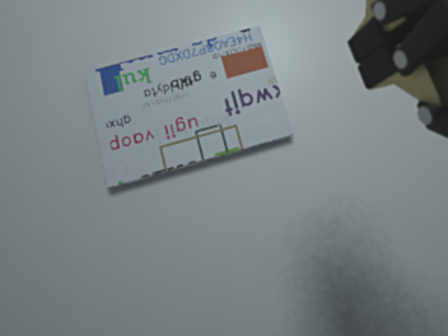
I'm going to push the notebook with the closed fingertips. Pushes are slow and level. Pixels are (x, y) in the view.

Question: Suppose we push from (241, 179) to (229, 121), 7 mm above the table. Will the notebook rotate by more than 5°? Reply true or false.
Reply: true
